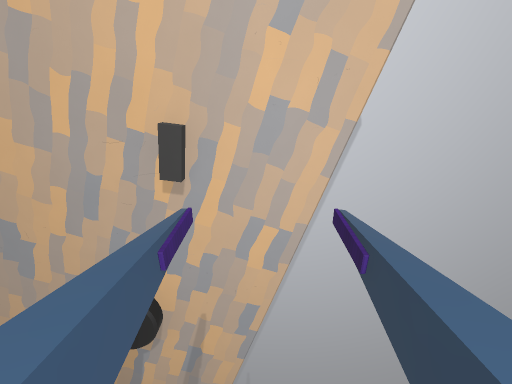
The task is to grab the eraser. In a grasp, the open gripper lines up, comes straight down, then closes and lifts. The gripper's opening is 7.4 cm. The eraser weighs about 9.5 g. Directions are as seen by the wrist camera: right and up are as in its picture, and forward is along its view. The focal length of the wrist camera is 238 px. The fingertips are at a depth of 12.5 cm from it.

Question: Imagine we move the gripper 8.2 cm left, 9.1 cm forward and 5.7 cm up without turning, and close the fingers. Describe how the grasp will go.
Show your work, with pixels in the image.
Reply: Open fingertips: (129, 142) and (210, 142)
Their height above the table: 0.5 cm
Way in: clear.
The fingers overlap it by 0.6 cm from their tips.
Width at the pads: 2.0 cm
Once gripped, the pads press on it head-on.
Weight: about 9.5 g
Center of mass: (172, 152), 0.9 cm horizontally from the middle of where it's gripped
The pads can hold that.
Answer: It's held firmly, and lifts cleanly.

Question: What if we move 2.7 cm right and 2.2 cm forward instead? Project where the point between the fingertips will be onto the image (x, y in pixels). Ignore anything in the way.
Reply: (305, 211)

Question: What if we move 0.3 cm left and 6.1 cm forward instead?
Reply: (256, 207)

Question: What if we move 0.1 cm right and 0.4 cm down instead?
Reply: (265, 222)

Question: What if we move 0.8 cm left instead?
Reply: (247, 215)
